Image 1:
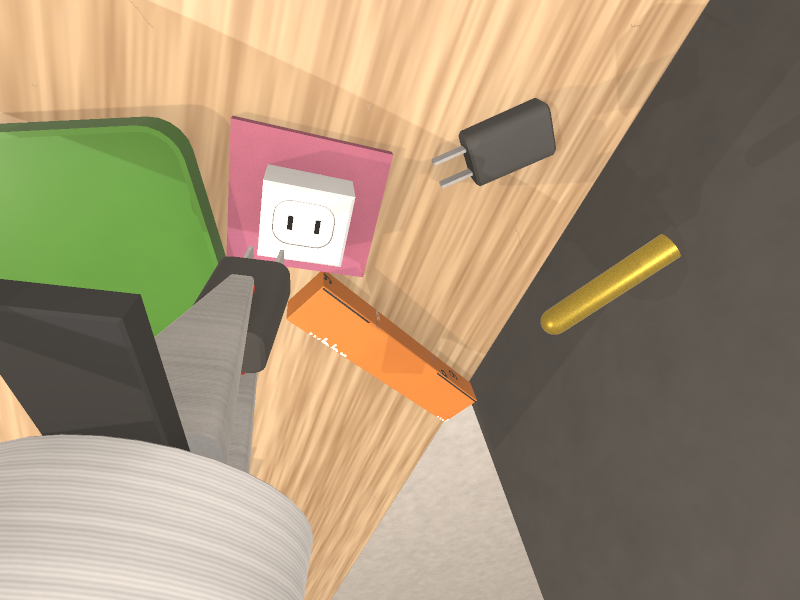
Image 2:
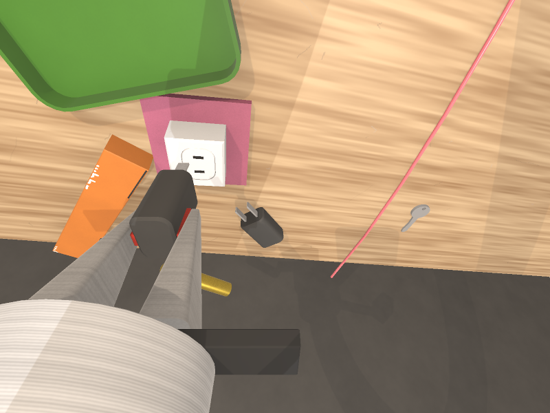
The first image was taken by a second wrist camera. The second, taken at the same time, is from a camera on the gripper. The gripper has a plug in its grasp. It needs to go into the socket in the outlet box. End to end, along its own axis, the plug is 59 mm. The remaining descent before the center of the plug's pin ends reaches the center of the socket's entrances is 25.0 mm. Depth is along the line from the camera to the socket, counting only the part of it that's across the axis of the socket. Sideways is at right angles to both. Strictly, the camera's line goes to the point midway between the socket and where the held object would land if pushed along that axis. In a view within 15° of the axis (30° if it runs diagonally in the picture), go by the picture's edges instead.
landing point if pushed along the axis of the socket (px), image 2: [191, 148]
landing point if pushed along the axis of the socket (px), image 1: [272, 227]
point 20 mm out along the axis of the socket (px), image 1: [302, 245]
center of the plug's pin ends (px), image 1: [267, 253]
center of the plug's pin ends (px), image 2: [186, 172]
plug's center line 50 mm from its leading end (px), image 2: [160, 228]

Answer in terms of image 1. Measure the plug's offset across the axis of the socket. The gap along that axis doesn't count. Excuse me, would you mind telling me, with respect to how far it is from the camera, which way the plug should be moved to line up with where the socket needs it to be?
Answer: Nearer the camera

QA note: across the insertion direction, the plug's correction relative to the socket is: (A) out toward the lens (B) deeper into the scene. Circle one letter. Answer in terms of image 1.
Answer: A

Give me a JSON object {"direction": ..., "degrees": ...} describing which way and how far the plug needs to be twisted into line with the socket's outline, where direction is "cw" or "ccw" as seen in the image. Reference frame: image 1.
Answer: {"direction": "cw", "degrees": 7}
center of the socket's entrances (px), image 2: [198, 164]

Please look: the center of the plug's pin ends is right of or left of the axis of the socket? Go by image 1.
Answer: left

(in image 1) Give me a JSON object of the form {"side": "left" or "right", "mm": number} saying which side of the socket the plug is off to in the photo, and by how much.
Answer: {"side": "left", "mm": 14.0}
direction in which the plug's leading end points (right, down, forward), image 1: [0.00, -0.64, 0.77]
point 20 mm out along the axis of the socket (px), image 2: [195, 184]

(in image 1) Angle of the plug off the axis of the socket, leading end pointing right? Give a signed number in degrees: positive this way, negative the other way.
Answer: 8

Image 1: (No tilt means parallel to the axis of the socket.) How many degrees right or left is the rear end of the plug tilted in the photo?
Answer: 8° left.
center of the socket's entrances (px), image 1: [303, 225]

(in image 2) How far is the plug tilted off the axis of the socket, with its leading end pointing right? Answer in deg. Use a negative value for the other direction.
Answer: 6

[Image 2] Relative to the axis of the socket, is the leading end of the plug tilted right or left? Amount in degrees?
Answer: right, 6°

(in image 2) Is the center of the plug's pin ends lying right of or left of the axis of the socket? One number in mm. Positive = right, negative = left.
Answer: -6.9

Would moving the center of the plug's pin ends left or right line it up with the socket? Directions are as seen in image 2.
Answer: right
